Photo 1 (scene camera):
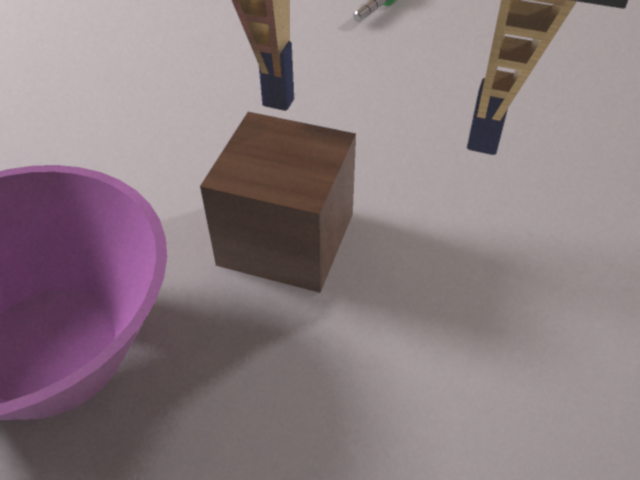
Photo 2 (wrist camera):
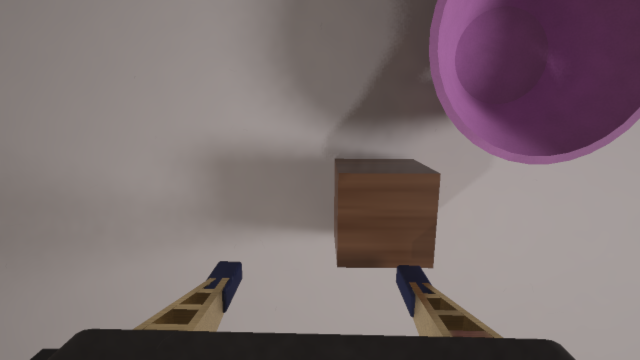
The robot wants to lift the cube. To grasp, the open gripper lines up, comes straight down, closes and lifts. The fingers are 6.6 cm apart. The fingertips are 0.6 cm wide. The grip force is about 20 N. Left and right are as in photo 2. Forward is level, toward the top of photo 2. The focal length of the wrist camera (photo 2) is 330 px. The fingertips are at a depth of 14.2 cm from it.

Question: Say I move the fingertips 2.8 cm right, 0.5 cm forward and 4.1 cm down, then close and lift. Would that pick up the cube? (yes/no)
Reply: yes
